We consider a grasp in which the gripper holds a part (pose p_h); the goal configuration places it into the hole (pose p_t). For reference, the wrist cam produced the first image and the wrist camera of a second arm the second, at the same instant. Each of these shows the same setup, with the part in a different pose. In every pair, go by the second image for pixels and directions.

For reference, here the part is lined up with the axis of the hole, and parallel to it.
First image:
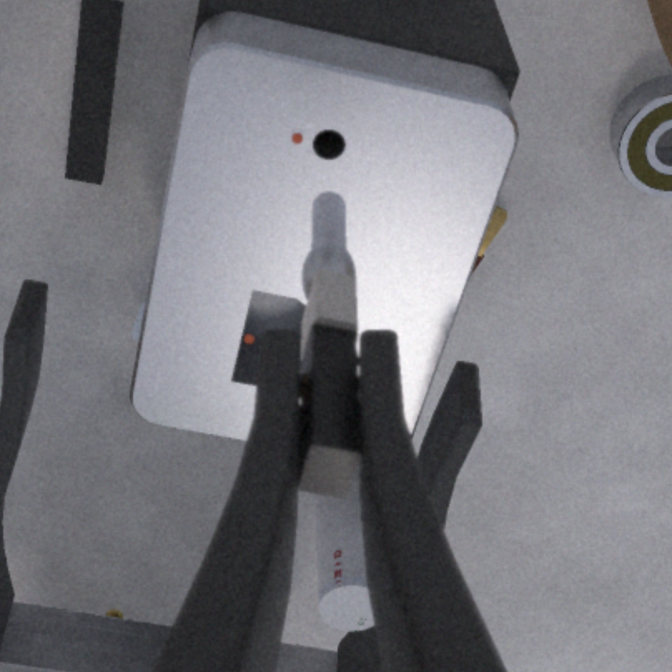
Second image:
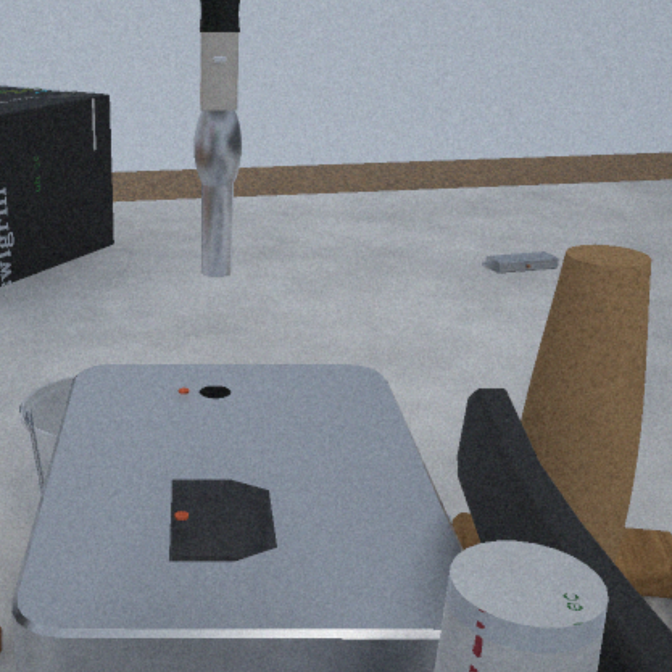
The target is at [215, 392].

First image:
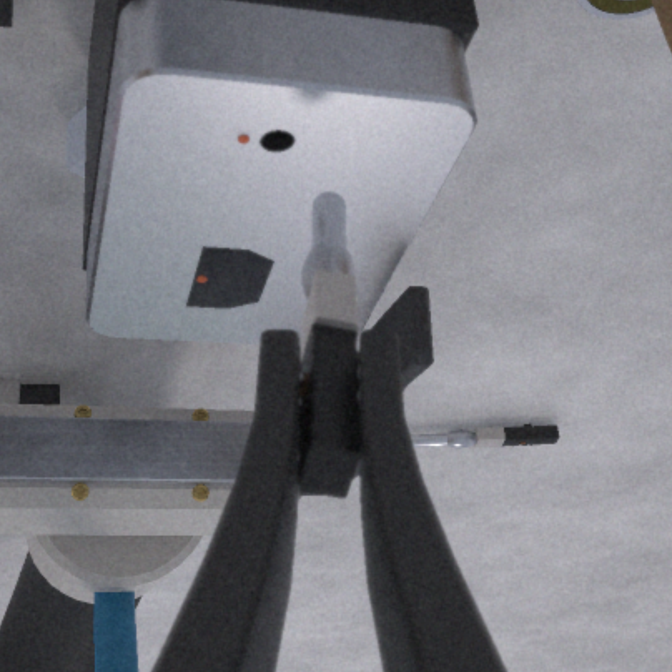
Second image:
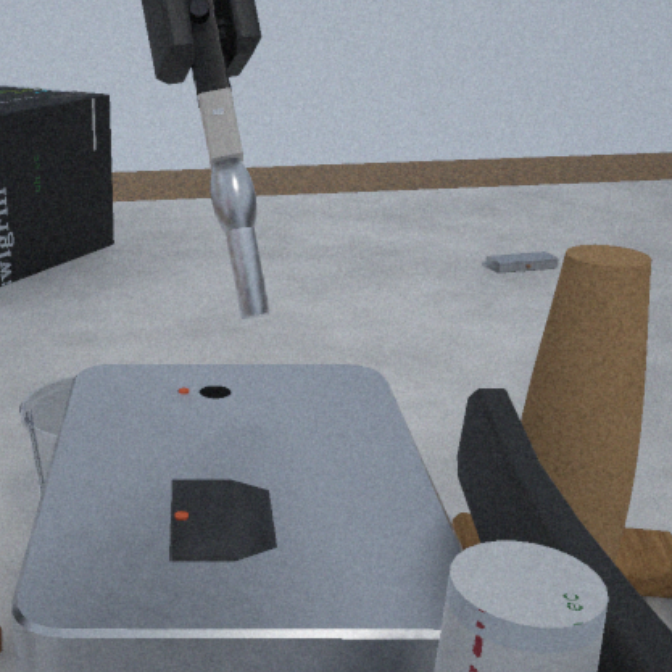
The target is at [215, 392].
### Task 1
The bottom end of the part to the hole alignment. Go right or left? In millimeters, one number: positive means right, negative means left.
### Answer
-7.1
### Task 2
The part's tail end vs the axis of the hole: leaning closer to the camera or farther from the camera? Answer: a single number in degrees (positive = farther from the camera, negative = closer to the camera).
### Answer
+25
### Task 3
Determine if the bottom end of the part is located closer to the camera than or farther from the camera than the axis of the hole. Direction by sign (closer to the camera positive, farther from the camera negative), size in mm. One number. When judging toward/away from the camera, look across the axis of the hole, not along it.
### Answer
-2.4
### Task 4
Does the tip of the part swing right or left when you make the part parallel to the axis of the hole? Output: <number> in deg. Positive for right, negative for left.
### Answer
-12
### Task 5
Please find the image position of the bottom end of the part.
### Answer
[255, 316]
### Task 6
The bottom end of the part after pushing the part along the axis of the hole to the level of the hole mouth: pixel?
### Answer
[254, 387]
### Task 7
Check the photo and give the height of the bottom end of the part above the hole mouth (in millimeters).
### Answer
14.0

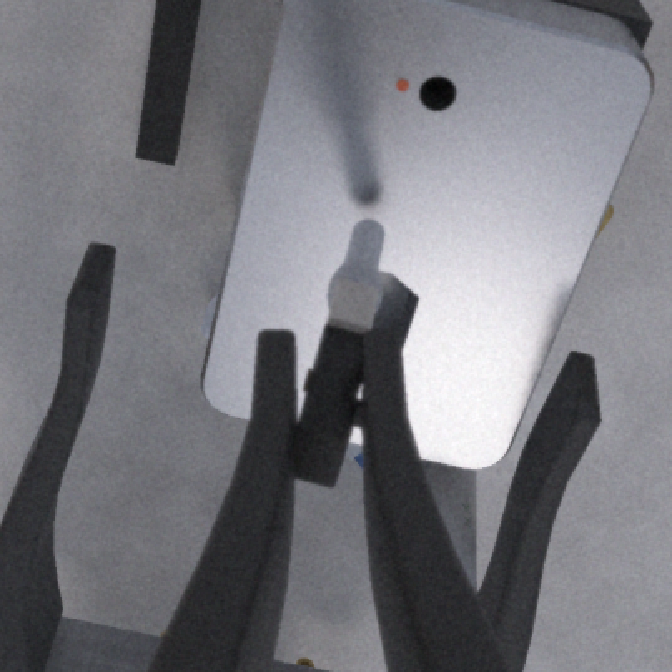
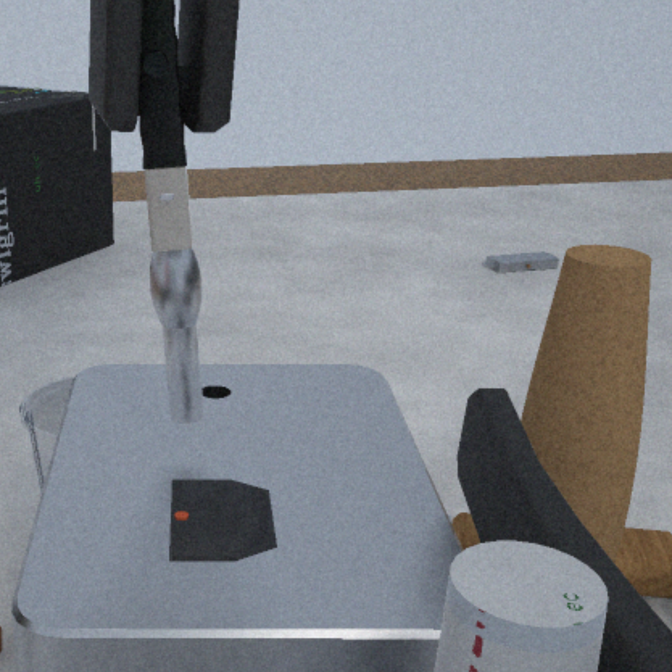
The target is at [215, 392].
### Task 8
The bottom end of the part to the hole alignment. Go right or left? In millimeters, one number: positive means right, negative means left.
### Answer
+4.8
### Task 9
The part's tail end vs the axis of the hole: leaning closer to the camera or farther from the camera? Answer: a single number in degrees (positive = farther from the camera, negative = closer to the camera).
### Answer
+2
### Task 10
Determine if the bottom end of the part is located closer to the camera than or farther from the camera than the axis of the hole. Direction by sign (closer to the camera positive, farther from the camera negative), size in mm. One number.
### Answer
+23.8
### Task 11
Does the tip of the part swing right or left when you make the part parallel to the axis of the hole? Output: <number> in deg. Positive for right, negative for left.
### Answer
-5
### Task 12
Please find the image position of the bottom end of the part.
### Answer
[187, 417]
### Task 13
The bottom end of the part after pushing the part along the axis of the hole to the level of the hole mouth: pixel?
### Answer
[187, 450]
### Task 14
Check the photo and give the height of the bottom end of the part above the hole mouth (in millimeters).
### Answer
6.0

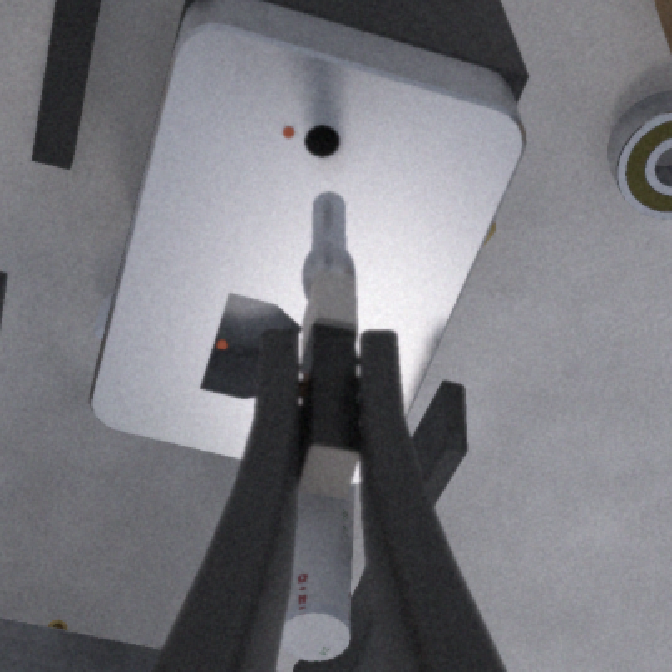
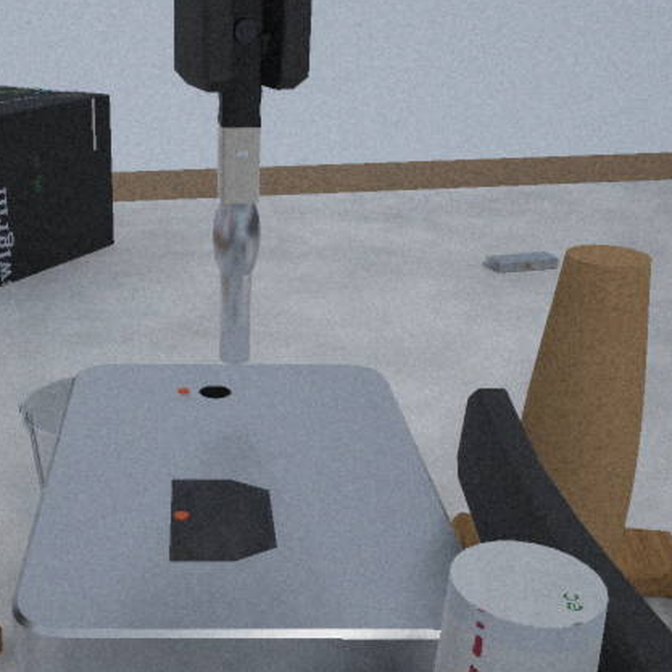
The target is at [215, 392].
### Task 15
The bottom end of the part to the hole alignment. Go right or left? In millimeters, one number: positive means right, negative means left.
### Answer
-3.4
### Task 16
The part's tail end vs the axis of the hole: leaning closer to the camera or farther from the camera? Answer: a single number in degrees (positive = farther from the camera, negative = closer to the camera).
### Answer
0
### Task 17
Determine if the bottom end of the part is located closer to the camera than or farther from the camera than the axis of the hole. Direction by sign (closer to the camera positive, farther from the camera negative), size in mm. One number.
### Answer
+6.3
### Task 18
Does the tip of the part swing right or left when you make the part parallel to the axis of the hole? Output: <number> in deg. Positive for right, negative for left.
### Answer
0
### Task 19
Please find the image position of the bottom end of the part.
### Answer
[234, 358]
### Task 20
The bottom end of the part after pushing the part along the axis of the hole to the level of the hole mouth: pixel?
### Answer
[233, 406]
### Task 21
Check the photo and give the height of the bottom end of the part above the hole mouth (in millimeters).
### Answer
9.2
